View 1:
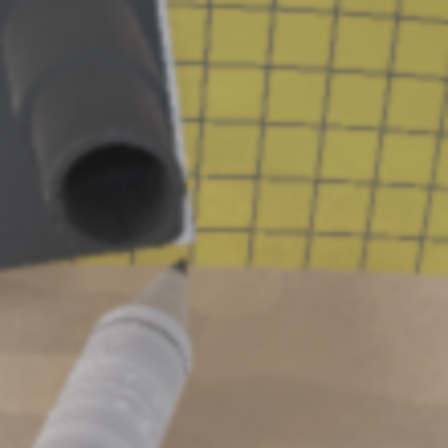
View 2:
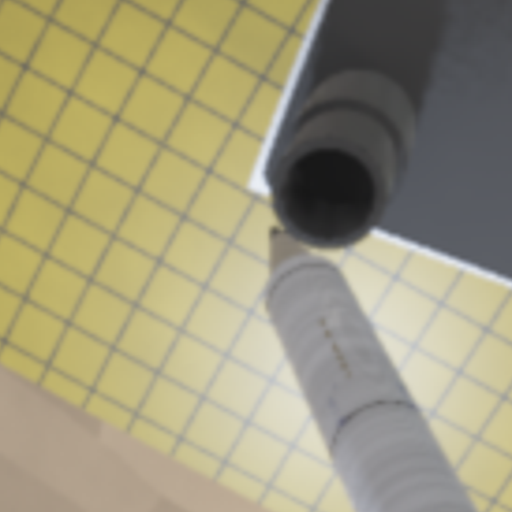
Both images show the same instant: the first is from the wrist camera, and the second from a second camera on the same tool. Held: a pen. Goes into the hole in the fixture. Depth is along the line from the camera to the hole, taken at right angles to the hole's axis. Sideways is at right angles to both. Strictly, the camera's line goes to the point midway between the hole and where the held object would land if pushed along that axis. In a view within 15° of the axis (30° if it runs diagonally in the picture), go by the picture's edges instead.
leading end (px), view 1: (183, 261)
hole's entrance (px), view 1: (117, 194)
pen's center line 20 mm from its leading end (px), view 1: (145, 343)
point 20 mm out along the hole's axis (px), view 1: (136, 263)
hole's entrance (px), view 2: (328, 194)
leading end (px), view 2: (273, 228)
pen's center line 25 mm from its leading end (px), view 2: (311, 305)
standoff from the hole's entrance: 23.8 mm
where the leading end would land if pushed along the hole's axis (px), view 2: (293, 191)
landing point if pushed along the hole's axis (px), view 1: (155, 179)
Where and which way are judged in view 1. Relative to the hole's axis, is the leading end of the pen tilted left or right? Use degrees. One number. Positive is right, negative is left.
19.8
